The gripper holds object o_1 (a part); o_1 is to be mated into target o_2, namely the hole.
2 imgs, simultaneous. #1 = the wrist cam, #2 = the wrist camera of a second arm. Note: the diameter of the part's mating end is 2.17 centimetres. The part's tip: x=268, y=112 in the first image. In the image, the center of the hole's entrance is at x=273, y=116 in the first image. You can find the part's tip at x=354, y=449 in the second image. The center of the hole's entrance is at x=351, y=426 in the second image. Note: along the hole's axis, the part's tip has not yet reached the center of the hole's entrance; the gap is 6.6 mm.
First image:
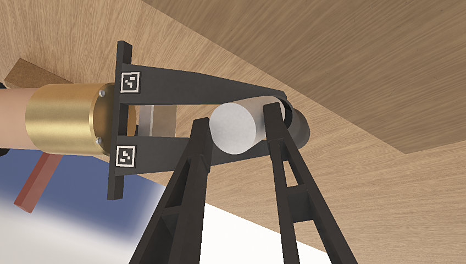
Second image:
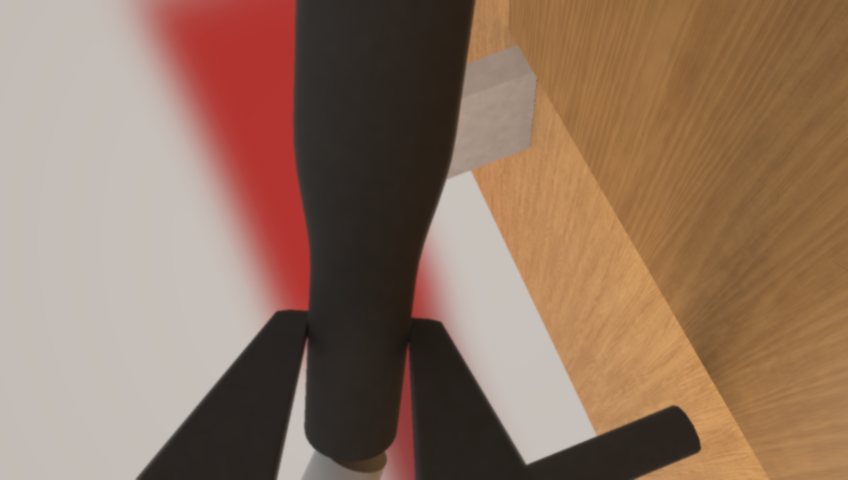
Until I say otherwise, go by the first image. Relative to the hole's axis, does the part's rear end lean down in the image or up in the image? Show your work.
Tip at x=268, y=112
30 mm back along its center line: x=246, y=122
If it were straight, that would be at x=259, y=104
The difference has a component of 16.9 px down in the image
At about 2.1 px/mm, that's 16.9 / 2.1 = 8.0 mm
Its rear end leans asin(8.0 / 30) = 15° that way, so its tip points up in the image
=> Down
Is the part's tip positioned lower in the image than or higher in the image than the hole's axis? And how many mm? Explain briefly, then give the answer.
Tip at x=268, y=112, hole at x=273, y=116
Gap along the axis ≈ 6.6 mm
Pushed straight in, it lands at x=270, y=114
Its miss has a component of 2.3 px up in the image
Scale that way ≈ 1.74 px/mm
Offset = 2.3 / 1.74 = 1.3 mm
=> Higher, 1.3 mm
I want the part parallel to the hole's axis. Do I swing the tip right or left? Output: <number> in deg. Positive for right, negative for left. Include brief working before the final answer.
Tip at x=268, y=112
30 mm back along its center line: x=246, y=122
If it were straight, that would be at x=259, y=104
The difference has a component of 13.6 px left
At about 2.08 px/mm, that's 13.6 / 2.08 = 6.5 mm
Its rear end leans asin(6.5 / 30) = 13° that way, so its tip points right
=> -13
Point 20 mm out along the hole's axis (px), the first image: x=267, y=111
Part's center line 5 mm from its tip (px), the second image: x=347, y=464
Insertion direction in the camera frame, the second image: [0.11, -0.89, -0.43]
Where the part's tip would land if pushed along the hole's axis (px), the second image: x=355, y=430
